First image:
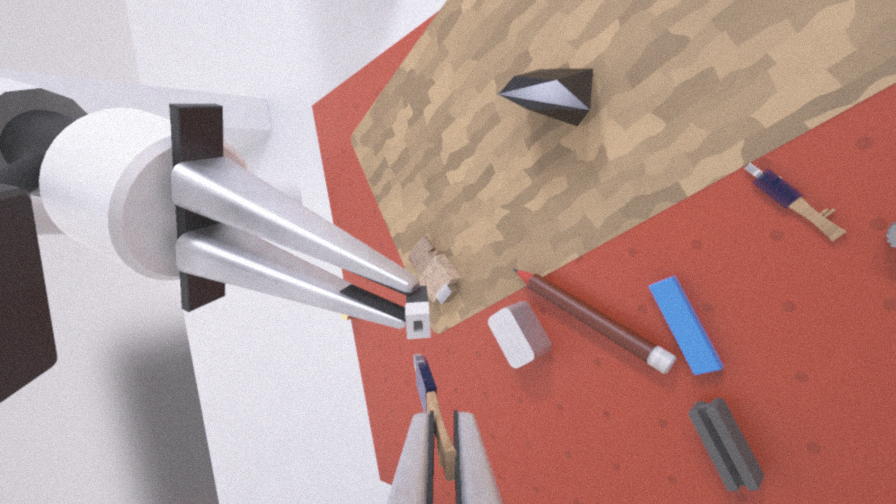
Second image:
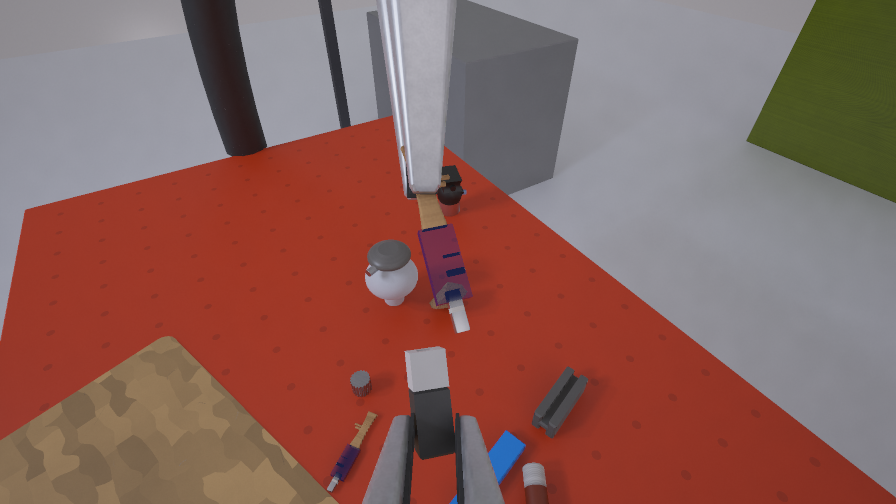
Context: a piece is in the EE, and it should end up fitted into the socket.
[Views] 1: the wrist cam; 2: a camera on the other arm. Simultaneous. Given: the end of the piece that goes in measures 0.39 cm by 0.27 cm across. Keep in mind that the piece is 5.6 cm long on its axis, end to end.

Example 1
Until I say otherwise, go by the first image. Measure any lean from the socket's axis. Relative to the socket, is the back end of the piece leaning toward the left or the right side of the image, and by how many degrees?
Toward the right side, 7 degrees
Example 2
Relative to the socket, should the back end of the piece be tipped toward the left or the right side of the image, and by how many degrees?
Toward the left side, 7 degrees
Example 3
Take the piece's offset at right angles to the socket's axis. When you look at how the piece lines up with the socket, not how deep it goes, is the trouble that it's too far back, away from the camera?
Yes
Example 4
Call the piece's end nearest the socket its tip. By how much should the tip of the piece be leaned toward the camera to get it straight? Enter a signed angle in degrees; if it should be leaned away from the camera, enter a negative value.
7°
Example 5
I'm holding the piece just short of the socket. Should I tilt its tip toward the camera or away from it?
Toward the camera.
